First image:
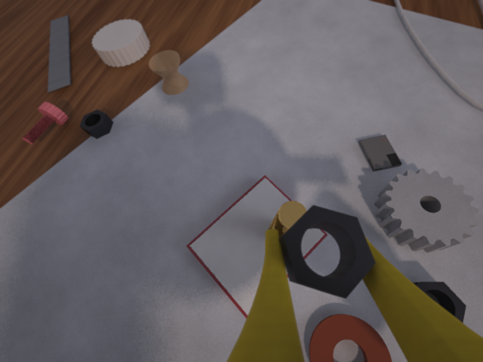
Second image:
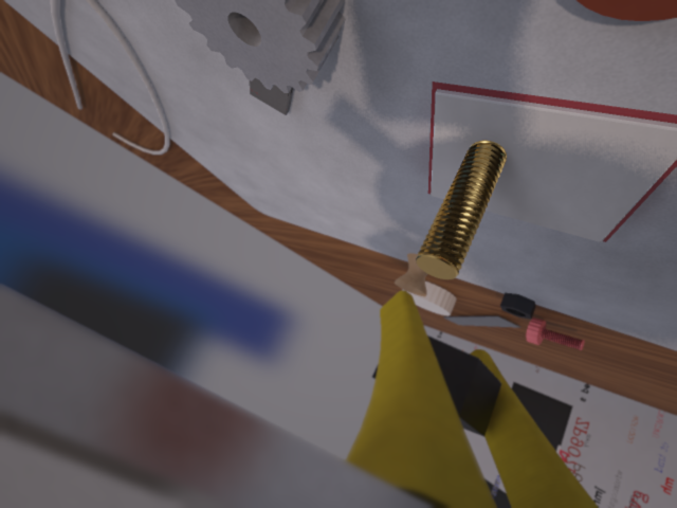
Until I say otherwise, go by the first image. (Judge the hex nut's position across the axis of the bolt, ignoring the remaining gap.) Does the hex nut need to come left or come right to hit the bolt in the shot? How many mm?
Left, 0.8 mm
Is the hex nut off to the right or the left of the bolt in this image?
The right
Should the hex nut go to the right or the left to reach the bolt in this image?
The left
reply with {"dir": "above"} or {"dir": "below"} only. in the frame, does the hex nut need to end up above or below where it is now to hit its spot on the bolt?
{"dir": "above"}
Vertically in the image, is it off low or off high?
Low
